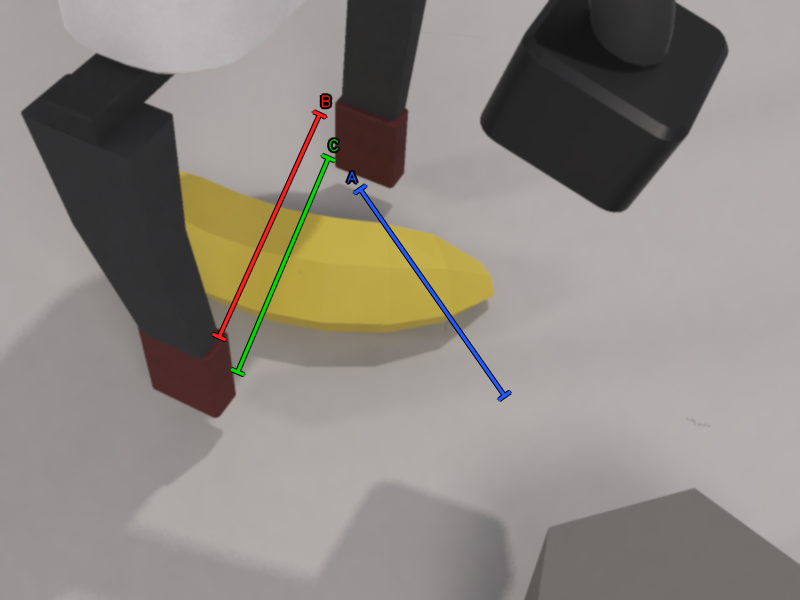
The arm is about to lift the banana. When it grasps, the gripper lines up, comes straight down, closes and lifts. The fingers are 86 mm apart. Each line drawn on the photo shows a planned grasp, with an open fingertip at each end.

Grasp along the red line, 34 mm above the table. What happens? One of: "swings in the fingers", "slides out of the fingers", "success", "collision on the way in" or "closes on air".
closes on air
